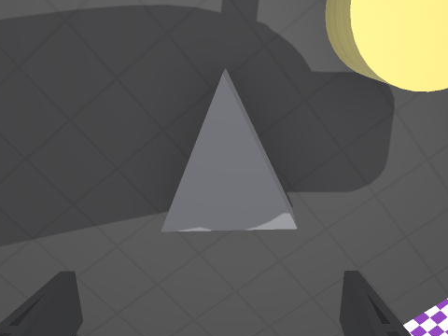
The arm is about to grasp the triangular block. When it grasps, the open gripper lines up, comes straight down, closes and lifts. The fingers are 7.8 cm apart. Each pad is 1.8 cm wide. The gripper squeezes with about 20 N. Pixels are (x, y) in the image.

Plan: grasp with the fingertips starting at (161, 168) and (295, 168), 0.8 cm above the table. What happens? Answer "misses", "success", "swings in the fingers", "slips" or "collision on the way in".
success
